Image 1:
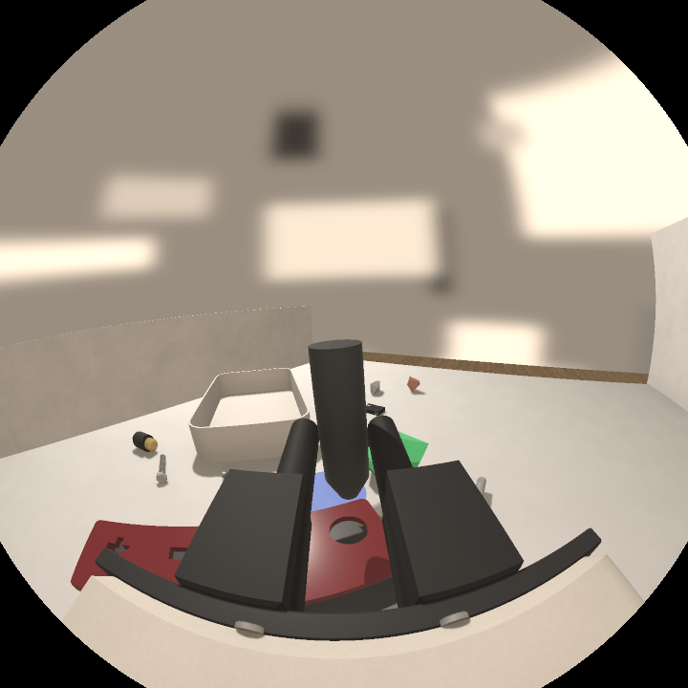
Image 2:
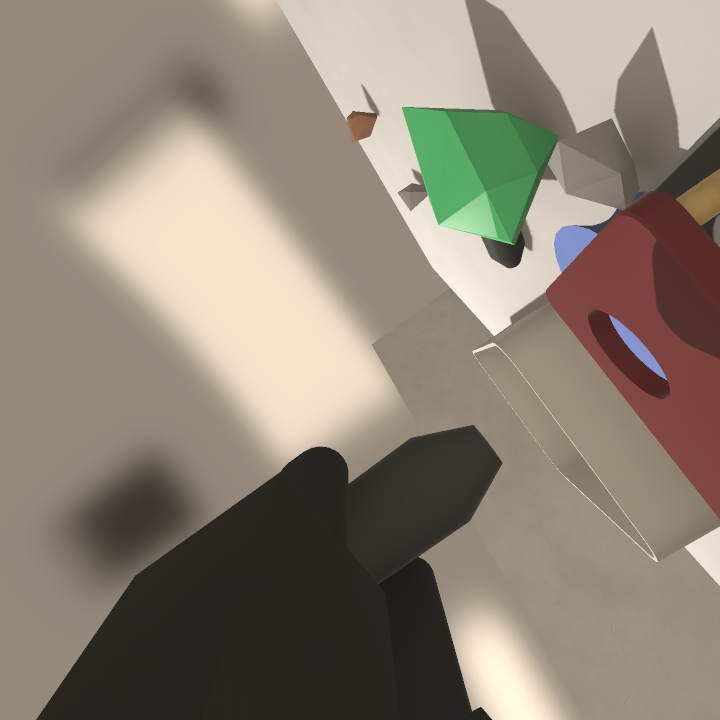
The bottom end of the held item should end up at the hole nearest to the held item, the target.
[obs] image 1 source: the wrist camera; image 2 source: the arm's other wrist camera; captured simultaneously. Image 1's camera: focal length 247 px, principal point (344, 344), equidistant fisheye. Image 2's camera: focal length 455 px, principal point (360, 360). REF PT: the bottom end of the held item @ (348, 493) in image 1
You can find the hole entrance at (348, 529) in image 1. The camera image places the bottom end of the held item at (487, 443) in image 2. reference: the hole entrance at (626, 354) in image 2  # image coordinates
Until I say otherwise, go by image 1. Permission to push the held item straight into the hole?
No. Swing the held item's rear end 3° right, pivoting on its tip. Move the held item 1 mm left and 1 mm to the far side. Then push it straight in.
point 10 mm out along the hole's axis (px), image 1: (348, 519)
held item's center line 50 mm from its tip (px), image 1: (340, 406)
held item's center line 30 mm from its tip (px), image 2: (378, 521)
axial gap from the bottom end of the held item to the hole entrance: 34 mm
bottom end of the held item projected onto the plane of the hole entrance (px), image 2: (627, 352)
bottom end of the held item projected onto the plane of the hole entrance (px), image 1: (350, 531)
